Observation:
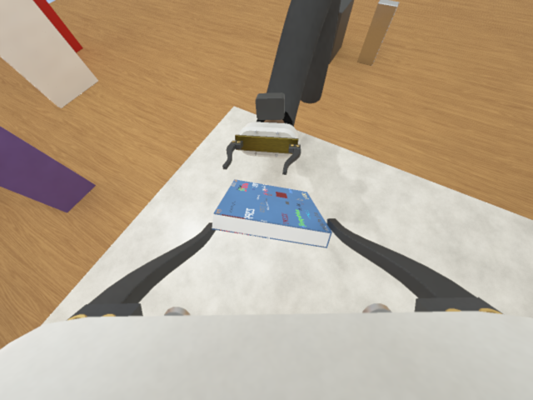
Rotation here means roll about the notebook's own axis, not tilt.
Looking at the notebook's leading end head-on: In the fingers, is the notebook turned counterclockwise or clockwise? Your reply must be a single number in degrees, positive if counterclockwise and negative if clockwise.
13
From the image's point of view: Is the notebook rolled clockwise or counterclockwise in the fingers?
Clockwise
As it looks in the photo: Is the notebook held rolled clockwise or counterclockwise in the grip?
Clockwise
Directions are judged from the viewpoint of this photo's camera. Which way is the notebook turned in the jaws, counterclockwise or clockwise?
Clockwise
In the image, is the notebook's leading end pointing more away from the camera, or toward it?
Away
